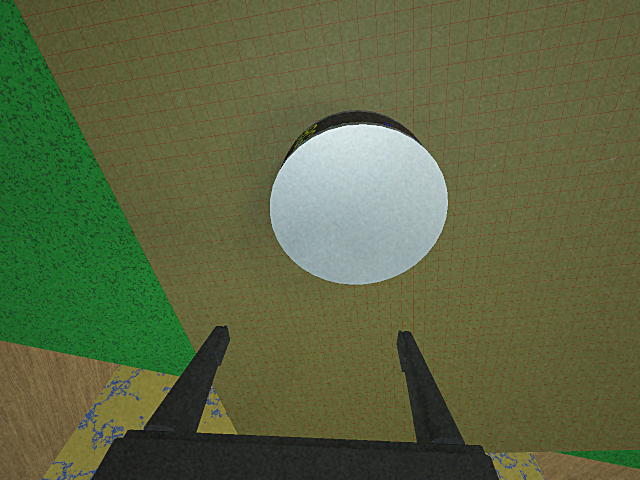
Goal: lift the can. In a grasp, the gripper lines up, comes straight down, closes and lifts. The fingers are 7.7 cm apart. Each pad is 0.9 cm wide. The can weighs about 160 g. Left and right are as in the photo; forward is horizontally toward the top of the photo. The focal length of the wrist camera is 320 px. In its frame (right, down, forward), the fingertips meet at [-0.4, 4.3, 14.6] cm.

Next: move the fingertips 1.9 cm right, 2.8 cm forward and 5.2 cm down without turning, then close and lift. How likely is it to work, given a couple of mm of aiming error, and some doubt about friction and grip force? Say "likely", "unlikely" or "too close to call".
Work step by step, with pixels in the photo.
Open fingertips: [283, 224] and [424, 226]
Their height above the table: 2.0 cm
Way in: a finger hits the can at [278, 231].
Answer: unlikely

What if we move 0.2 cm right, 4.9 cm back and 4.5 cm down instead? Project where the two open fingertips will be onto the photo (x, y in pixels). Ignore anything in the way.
[263, 332] and [380, 336]

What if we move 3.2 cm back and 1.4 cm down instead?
[244, 354] and [385, 358]
